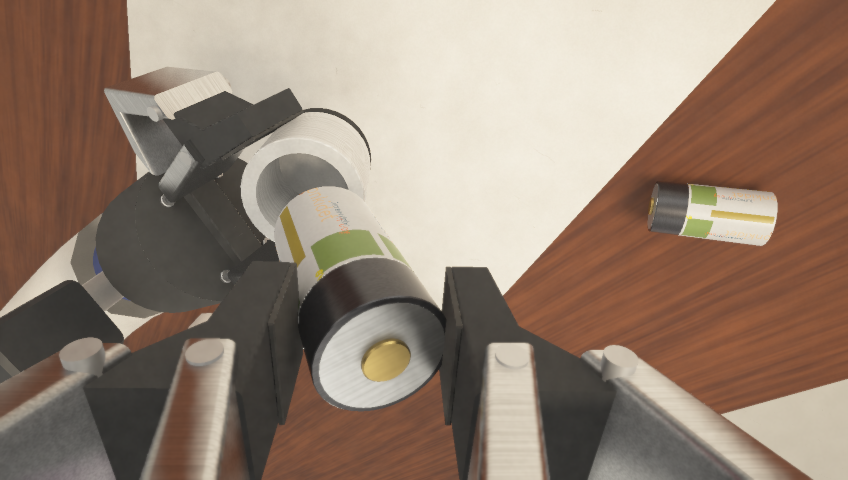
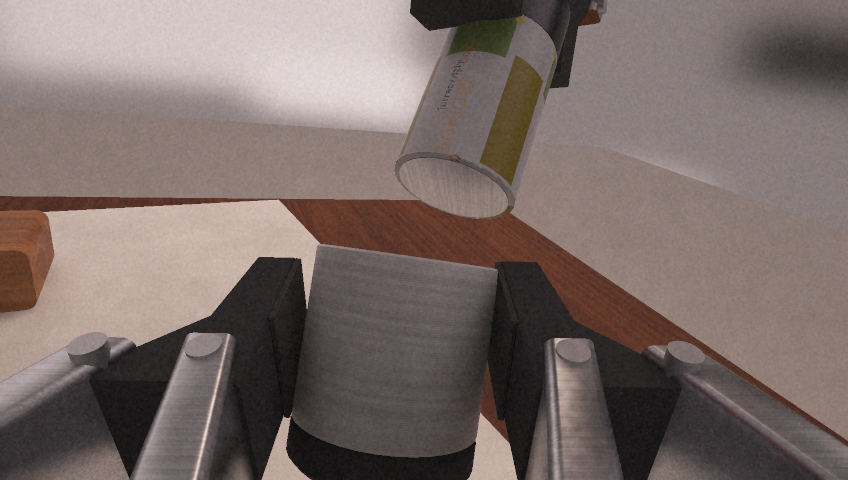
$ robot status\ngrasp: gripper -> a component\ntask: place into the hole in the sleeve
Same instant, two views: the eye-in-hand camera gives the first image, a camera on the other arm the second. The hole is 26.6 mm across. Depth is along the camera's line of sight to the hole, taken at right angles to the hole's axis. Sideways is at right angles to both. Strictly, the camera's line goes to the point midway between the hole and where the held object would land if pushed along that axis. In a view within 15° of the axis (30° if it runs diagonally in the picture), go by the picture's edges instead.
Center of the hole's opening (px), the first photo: (303, 198)
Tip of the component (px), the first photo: (325, 232)
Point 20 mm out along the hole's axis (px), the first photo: (289, 229)
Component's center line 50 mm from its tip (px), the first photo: (385, 358)
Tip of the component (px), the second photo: (452, 190)
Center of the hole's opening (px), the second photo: (408, 256)
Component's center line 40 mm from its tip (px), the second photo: (504, 42)
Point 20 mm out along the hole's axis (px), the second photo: (423, 155)
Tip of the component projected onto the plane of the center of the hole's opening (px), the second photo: (442, 261)
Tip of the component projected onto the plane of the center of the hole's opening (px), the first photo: (332, 209)

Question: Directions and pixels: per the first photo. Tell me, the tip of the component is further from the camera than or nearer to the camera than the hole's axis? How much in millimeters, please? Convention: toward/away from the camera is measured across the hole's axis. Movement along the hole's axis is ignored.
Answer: 0 mm

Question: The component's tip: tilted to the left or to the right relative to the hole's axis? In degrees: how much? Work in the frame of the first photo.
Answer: Left, 19 deg
